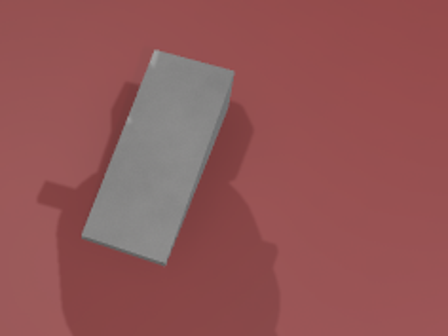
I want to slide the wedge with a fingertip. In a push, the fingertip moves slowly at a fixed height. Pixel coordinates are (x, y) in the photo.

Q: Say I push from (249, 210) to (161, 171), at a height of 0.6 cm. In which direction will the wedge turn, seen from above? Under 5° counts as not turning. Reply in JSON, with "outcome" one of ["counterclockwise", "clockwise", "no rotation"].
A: {"outcome": "clockwise"}
